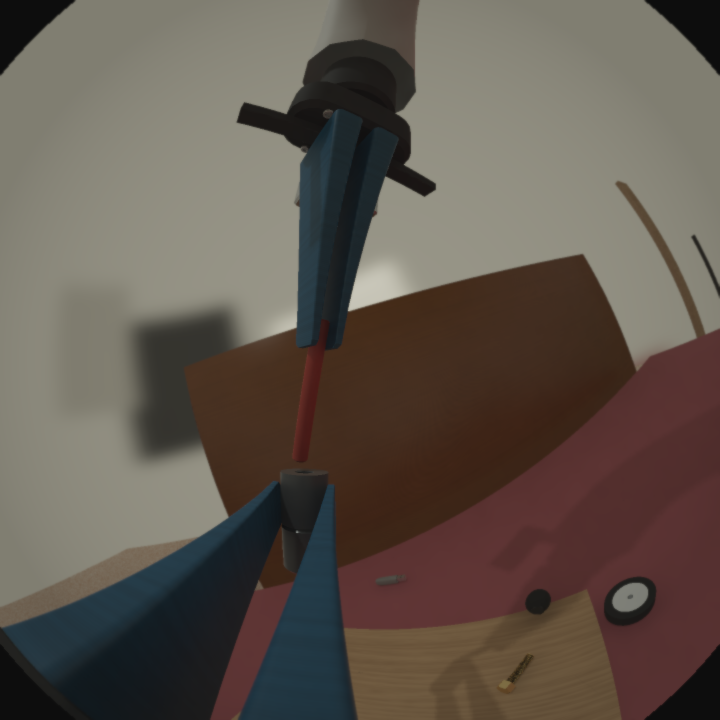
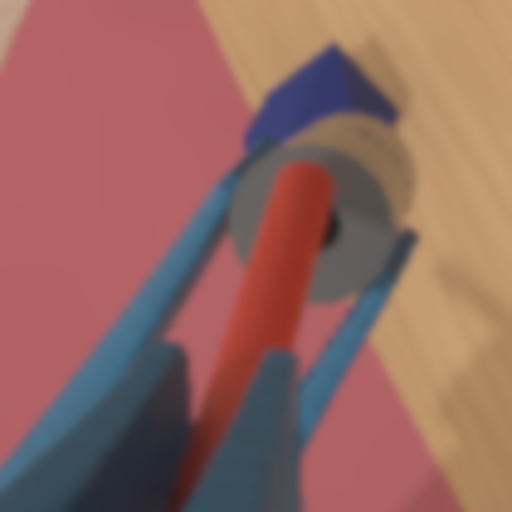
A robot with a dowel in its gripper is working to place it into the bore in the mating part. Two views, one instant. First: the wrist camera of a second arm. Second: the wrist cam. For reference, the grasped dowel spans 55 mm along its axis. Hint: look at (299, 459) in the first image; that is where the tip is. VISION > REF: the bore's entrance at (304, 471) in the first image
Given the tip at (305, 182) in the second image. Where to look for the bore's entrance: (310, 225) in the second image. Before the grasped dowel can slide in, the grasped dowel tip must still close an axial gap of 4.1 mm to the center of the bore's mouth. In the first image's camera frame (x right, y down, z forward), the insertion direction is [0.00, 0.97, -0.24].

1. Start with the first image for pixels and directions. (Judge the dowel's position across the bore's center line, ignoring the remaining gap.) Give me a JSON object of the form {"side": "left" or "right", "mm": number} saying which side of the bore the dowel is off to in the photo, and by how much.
{"side": "left", "mm": 1.8}
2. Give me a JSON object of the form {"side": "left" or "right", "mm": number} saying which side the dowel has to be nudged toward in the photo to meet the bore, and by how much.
{"side": "right", "mm": 1.8}
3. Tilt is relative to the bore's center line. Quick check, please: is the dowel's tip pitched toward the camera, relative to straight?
No
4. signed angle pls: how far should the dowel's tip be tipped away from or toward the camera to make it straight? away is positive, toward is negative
-19°
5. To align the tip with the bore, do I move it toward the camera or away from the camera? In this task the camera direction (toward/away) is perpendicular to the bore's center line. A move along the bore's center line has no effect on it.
toward
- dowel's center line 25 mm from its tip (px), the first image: (308, 399)
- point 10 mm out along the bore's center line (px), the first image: (304, 446)
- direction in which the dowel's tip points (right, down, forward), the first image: [-0.18, 0.98, 0.05]
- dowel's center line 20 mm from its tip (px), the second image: (277, 278)
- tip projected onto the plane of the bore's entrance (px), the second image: (311, 177)
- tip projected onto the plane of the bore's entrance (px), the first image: (299, 469)
